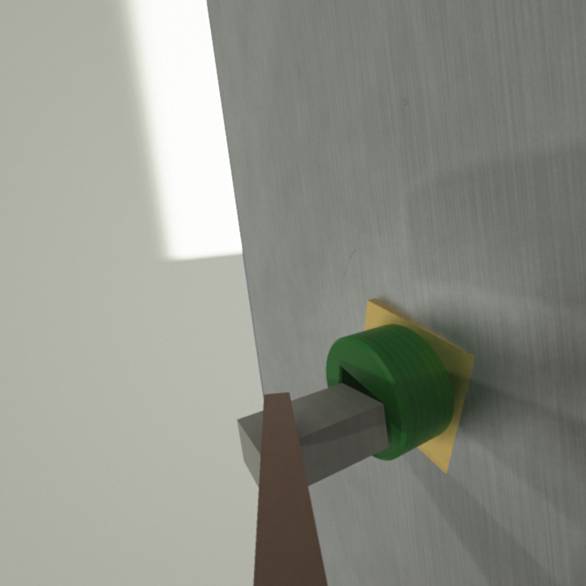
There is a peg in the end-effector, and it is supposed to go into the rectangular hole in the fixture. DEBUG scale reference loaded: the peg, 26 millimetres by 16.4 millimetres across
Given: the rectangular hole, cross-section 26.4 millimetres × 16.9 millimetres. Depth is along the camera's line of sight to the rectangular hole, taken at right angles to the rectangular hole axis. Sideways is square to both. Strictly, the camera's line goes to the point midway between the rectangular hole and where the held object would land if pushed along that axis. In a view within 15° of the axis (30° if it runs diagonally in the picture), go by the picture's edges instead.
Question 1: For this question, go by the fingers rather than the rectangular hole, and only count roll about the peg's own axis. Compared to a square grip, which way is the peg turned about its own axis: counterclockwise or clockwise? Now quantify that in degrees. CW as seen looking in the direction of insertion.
counterclockwise, 13°
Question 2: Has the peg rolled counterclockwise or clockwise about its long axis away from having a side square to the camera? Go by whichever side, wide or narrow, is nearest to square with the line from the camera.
clockwise
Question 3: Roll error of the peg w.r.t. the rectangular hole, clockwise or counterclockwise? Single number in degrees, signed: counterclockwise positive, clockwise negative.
+18
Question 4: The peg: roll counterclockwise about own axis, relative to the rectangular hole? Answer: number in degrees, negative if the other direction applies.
+18
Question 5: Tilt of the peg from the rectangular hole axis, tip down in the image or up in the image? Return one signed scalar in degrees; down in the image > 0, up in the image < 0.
+1
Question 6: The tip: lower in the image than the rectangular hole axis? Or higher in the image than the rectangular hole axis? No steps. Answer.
lower
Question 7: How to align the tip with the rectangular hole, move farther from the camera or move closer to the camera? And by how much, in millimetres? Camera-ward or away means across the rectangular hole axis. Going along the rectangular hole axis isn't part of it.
farther, 4.7 mm
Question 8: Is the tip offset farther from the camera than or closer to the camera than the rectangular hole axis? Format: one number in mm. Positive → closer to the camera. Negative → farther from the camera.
+4.7
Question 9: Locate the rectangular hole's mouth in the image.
(358, 401)
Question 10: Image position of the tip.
(363, 412)
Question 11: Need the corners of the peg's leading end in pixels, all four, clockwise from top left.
(342, 383), (383, 403), (388, 447), (346, 419)
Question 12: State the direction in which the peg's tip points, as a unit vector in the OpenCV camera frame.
[0.89, -0.17, 0.41]
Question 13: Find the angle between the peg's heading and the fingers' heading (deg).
69°
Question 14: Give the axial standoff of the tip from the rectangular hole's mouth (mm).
2.7 mm
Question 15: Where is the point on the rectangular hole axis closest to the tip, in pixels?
(352, 403)
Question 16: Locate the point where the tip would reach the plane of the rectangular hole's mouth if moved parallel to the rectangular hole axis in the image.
(368, 410)
